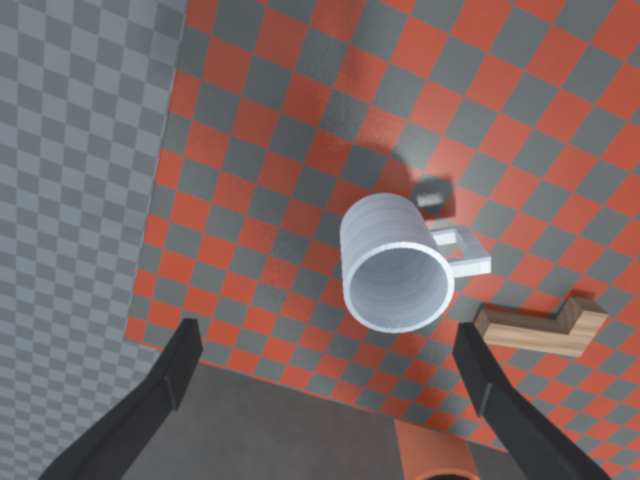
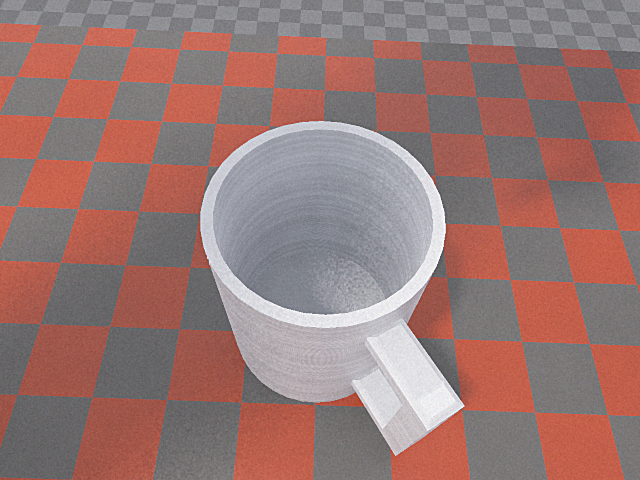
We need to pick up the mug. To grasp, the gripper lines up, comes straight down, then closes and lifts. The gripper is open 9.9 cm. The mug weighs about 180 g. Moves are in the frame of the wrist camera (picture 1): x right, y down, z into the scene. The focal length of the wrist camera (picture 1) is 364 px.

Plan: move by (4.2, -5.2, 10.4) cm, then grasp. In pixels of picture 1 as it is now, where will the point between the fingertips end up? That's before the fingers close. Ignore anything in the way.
(386, 219)

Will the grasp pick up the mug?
No

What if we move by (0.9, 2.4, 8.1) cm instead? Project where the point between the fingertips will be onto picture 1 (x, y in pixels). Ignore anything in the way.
(339, 339)

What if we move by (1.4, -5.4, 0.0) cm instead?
(363, 197)

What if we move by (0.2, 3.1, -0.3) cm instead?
(332, 420)

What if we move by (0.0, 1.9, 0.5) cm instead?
(326, 379)
